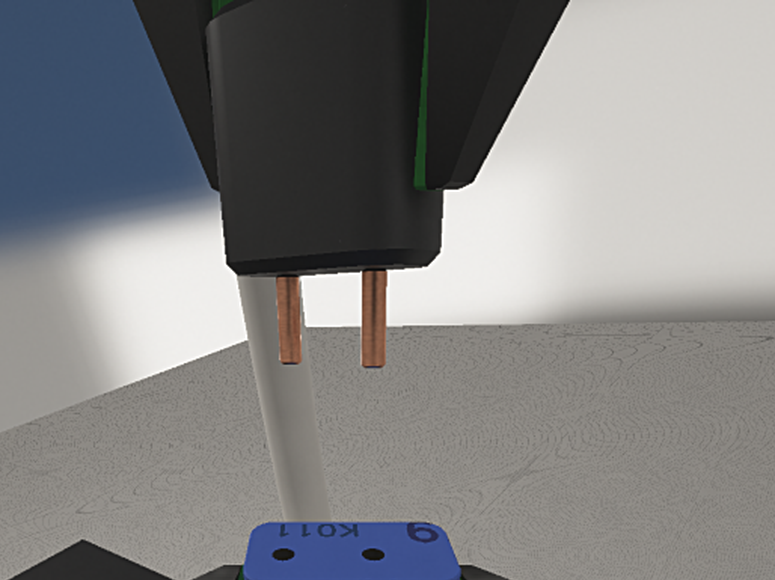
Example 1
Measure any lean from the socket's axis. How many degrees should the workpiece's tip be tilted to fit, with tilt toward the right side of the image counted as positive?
-2°
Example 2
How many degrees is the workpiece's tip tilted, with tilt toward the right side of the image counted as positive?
2°
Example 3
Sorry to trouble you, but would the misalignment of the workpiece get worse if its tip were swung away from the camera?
No
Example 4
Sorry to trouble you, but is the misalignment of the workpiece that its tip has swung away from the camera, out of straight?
No
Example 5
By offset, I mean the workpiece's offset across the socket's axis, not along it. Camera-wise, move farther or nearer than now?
Nearer
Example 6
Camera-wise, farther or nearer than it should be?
Farther
